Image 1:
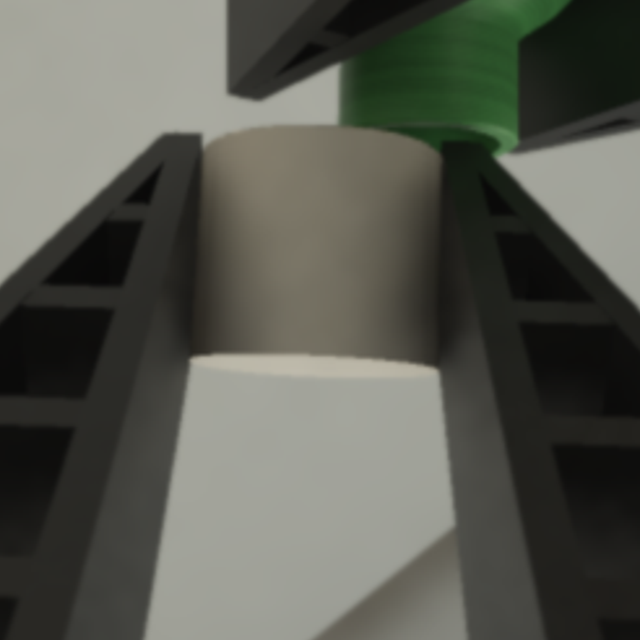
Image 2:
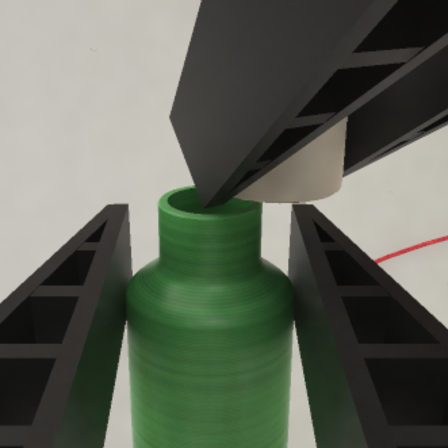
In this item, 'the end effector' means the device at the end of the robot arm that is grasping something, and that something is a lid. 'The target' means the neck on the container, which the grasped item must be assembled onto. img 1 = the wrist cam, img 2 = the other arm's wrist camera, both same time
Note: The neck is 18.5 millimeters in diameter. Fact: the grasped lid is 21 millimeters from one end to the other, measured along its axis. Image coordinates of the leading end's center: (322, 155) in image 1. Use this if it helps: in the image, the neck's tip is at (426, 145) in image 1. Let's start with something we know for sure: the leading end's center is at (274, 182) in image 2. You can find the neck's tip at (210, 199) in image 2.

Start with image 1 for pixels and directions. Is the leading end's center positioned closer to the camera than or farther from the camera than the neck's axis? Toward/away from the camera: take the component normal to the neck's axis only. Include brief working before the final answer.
Image 1: leading end at (322, 155), neck at (426, 145)
Image 2: leading end at (274, 182), neck at (210, 199)
Let g be the gap along the axis, d the offset away from image 1's camera, and s the offset to the right in image 1
s ≈ -10.5 mm
In image 1 it looks 1.1 mm out along the axis: 0.97 g + 0.25 d + 0.01 s = 1.1
In image 2 it looks 11.5 mm across the axis (right is positive): -0.58 d - 0.81 s = 11.5
Solving: g = 2.6 mm, d = -5.2 mm
Answer: Closer
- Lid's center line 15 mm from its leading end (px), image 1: (316, 307)
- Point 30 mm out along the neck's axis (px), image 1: (424, 446)
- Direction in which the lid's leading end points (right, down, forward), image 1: [0.04, -0.96, 0.27]
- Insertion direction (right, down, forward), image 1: [0.03, -0.96, 0.27]
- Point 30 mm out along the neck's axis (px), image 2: (210, 23)
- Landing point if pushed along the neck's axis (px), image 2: (274, 196)
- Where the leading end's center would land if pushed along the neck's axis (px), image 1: (323, 130)
